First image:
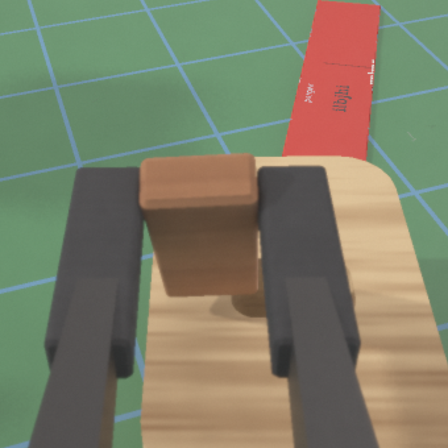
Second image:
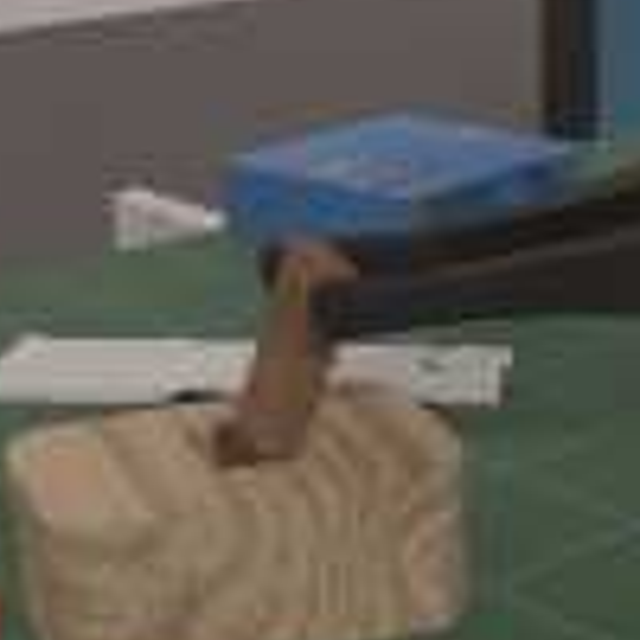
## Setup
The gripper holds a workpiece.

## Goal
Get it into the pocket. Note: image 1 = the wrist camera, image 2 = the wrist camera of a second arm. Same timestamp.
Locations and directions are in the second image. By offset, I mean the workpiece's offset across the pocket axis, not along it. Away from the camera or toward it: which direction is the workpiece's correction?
Away from the camera.
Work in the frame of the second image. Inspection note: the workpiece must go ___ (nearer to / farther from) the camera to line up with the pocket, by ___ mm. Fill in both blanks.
Farther from, 12.8 mm
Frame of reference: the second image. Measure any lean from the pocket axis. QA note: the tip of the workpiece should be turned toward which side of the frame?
Right
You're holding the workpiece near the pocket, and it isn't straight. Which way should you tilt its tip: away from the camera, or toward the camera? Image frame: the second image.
away
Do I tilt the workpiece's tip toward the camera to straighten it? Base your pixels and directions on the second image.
No.
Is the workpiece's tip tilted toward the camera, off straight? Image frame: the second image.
Yes.
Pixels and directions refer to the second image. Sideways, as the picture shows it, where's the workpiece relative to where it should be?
Too far right
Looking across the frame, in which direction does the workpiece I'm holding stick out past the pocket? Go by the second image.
To the right.
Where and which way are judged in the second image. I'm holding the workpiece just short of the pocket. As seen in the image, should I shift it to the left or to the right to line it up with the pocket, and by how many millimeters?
To the left, 5.7 mm
